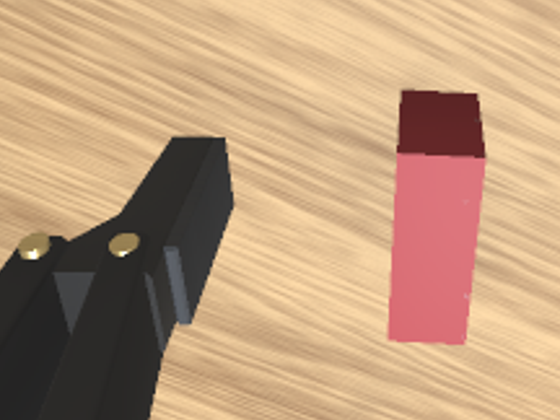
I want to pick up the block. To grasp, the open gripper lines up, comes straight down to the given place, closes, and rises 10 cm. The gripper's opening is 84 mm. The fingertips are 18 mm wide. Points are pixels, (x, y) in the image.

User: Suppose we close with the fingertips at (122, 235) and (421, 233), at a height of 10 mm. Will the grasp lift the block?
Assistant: No.
